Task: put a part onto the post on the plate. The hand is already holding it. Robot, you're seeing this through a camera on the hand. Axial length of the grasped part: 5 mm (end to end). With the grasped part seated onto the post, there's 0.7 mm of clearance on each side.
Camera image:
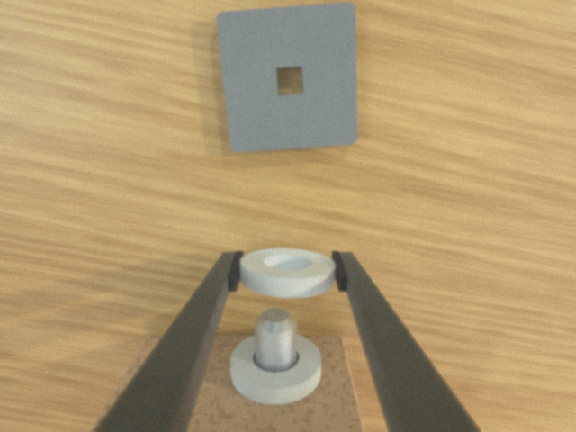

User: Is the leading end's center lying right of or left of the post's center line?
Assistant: Right
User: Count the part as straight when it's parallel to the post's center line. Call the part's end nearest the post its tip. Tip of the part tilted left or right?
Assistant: Left
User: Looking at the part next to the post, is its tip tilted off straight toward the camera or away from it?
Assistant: Its tip is tilted off toward the camera.
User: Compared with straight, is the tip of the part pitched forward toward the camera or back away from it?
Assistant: The tip is pitched forward toward the camera.
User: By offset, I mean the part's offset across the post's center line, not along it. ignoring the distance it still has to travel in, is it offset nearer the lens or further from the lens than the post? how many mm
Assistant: further from the lens, 2.7 mm
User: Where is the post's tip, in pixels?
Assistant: [275, 314]
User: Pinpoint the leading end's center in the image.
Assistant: [287, 279]
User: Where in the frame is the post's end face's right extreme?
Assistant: [289, 314]
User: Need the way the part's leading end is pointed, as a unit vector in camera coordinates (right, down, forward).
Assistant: [-0.04, 0.98, 0.21]
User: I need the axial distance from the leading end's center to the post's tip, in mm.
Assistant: 9.1
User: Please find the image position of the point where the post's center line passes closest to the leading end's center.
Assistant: [275, 283]
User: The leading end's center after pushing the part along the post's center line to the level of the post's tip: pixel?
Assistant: [287, 309]
